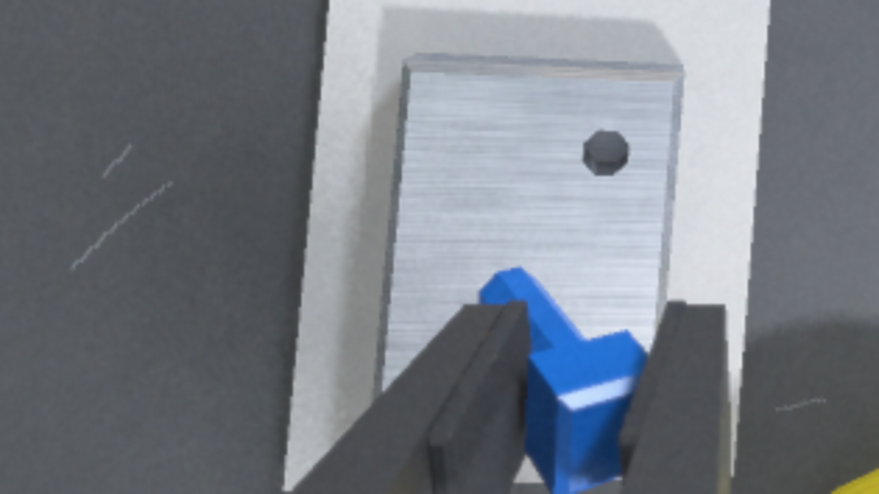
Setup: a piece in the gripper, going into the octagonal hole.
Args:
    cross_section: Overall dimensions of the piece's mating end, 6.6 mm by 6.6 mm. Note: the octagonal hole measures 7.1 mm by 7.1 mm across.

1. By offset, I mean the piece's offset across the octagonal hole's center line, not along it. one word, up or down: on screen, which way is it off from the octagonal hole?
down
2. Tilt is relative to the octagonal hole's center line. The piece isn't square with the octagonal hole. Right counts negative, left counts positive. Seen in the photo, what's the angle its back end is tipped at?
-24°
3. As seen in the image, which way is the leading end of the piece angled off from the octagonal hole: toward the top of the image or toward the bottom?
top
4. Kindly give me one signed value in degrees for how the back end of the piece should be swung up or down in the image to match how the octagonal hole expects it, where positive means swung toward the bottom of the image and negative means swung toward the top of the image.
-9°
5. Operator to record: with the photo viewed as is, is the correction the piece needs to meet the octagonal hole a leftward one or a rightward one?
Rightward
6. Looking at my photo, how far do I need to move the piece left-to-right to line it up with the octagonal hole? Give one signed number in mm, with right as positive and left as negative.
+9.0 mm
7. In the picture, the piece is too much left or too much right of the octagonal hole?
Too much left
